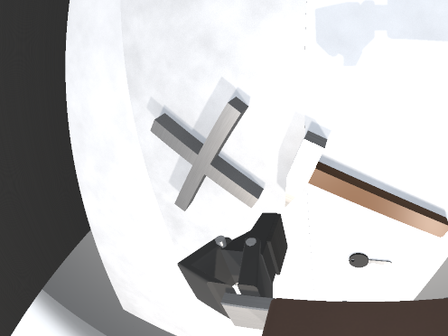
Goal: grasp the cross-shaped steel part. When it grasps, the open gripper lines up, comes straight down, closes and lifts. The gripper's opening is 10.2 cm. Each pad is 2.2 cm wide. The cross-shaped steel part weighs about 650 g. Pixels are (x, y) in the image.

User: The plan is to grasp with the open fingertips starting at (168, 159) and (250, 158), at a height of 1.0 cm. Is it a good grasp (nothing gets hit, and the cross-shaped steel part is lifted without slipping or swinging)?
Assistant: Yes
